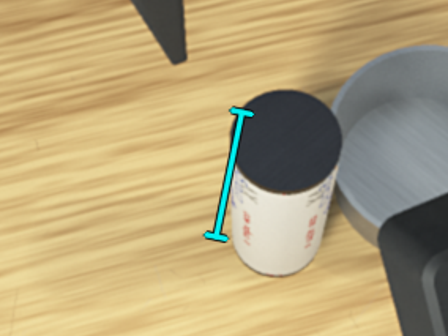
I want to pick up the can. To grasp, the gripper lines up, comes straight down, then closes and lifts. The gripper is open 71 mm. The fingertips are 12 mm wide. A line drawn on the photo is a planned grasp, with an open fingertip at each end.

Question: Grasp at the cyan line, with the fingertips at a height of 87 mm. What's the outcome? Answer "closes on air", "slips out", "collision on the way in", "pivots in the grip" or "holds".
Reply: slips out
